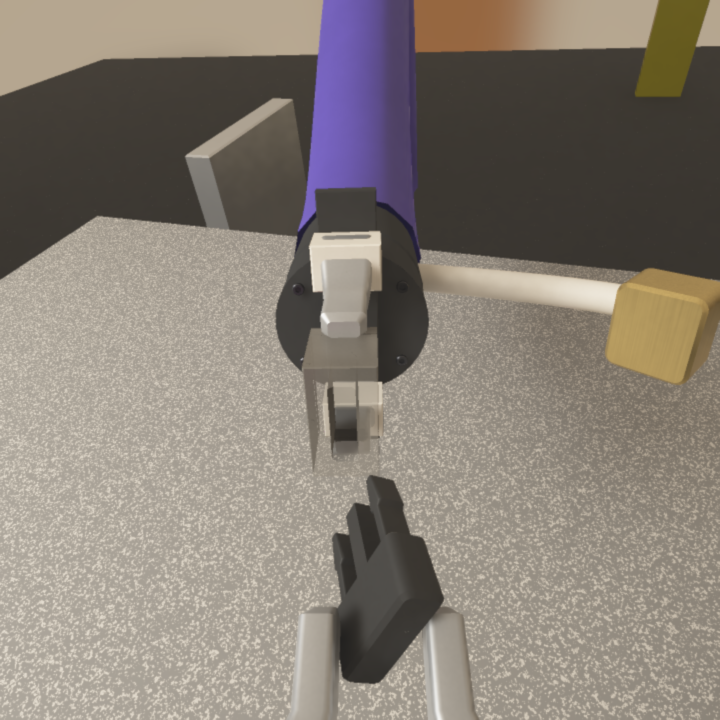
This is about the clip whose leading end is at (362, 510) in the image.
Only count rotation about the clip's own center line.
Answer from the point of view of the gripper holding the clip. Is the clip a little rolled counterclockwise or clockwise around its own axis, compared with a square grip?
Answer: Clockwise
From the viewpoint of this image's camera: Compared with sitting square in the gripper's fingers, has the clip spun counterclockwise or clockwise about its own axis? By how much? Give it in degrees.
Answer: 27° clockwise
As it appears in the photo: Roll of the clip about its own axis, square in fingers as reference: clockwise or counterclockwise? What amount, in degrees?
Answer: 27° clockwise
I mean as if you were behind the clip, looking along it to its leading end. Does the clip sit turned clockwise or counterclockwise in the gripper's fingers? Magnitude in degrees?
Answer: 27° clockwise
